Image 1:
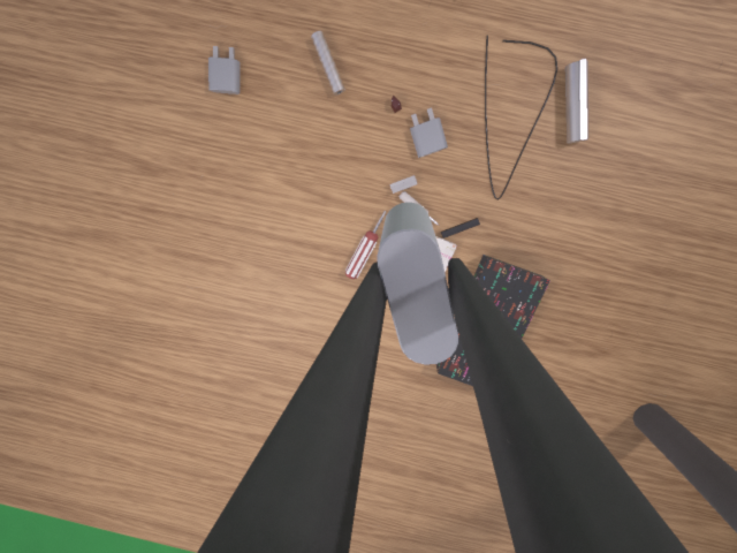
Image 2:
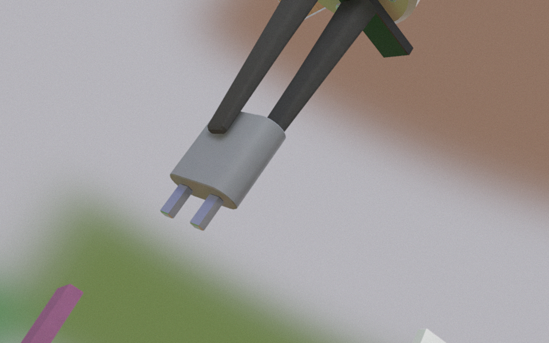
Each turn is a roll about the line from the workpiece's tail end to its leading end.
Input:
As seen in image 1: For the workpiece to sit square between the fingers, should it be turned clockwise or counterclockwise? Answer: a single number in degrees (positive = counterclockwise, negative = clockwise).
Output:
-10

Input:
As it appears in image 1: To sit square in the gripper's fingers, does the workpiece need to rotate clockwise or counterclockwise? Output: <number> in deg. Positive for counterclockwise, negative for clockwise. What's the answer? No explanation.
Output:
-10

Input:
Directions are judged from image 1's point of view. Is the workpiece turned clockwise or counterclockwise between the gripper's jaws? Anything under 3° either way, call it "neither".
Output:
counterclockwise

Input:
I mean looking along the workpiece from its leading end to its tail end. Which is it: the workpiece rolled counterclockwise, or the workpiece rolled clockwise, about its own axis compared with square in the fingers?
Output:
clockwise
